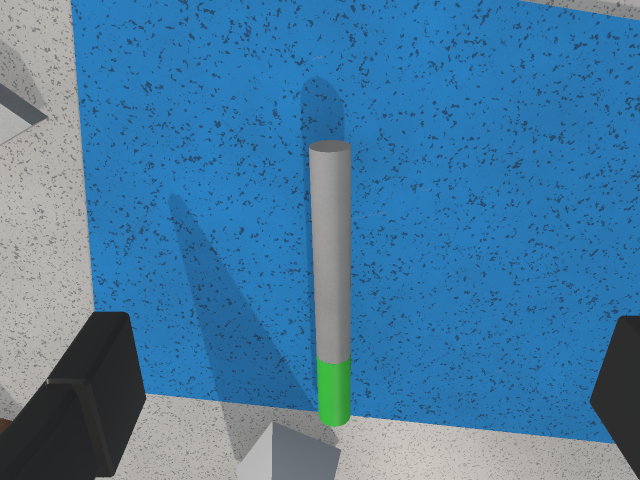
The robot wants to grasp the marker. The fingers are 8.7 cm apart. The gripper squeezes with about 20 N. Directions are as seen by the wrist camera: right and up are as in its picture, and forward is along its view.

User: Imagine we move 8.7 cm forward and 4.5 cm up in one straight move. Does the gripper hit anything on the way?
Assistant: No.

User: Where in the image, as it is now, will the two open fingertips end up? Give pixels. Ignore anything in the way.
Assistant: (226, 176) and (465, 178)

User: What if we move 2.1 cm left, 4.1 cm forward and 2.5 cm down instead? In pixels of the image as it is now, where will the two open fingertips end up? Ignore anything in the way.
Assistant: (118, 412) and (439, 414)

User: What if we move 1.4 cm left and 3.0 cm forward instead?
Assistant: (126, 327) and (476, 330)
